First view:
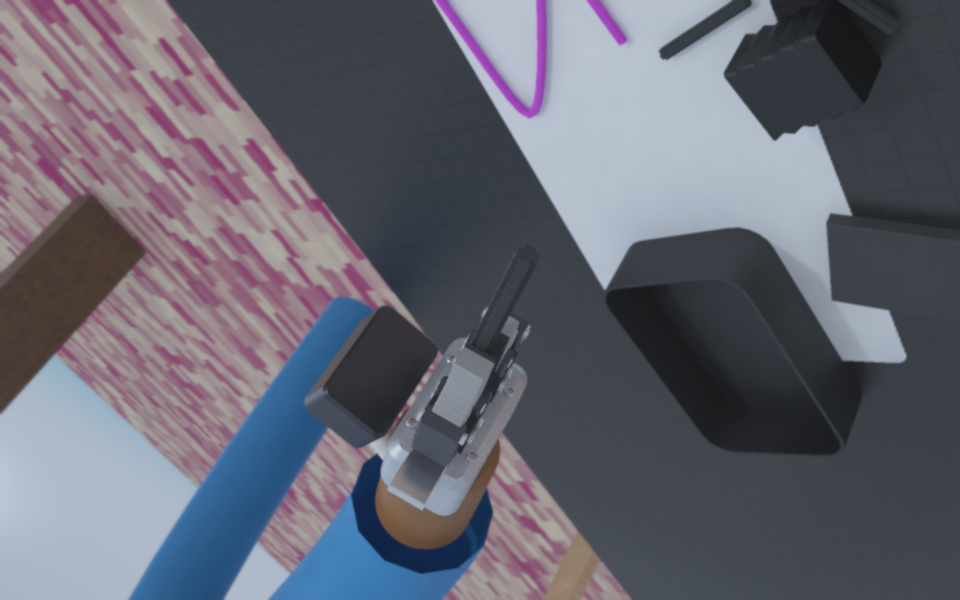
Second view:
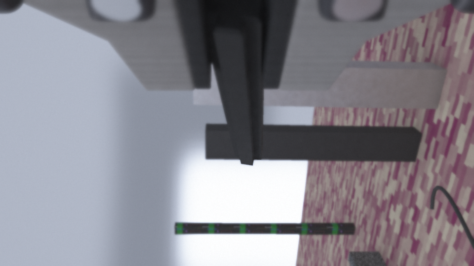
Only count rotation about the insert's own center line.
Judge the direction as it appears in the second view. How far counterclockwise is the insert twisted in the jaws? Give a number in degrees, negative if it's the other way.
-10
